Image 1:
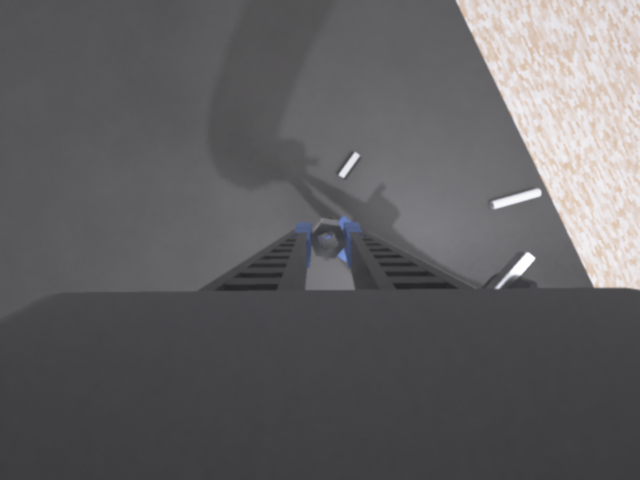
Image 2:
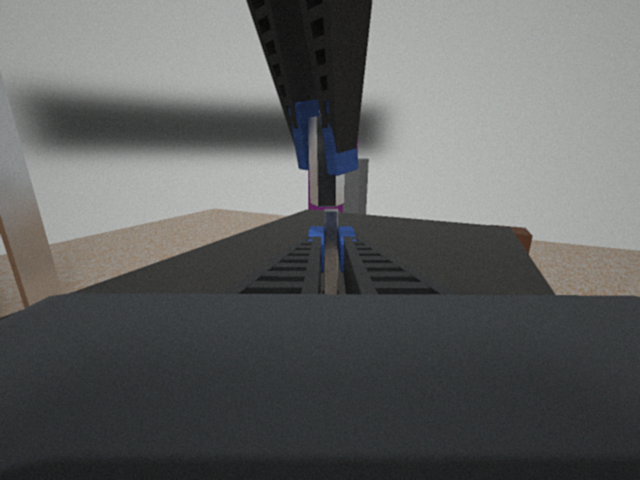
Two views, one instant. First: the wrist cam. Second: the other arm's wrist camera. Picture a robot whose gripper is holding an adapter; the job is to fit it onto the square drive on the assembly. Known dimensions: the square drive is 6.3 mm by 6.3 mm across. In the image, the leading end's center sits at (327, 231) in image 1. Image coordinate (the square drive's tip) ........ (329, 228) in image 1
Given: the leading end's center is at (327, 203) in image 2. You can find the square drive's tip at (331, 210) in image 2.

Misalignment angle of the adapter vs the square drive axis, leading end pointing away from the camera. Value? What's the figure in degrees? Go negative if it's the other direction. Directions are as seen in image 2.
+3
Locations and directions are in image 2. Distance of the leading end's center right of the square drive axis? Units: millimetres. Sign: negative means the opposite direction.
-1.9
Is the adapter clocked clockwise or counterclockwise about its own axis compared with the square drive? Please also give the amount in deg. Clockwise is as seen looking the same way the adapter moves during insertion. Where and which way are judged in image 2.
clockwise, 31 degrees
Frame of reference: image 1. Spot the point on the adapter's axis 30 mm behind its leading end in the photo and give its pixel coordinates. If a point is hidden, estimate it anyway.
(327, 238)
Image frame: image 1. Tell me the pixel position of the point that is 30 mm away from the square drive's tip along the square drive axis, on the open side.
(328, 232)
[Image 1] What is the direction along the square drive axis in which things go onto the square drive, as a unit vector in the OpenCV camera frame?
[0.04, -0.10, 0.99]
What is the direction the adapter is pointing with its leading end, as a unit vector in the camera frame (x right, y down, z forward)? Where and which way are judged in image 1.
[0.01, -0.14, 0.99]
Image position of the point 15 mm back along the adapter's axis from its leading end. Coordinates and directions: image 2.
(326, 170)
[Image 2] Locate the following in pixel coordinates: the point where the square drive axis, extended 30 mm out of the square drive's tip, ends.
(331, 142)
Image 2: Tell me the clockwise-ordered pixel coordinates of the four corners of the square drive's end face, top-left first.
(324, 208), (337, 208), (338, 211), (324, 211)
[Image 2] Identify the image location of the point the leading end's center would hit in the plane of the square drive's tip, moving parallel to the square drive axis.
(327, 210)
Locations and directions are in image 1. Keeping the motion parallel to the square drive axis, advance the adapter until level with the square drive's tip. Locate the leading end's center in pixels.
(327, 231)
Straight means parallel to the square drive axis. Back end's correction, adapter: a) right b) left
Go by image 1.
b
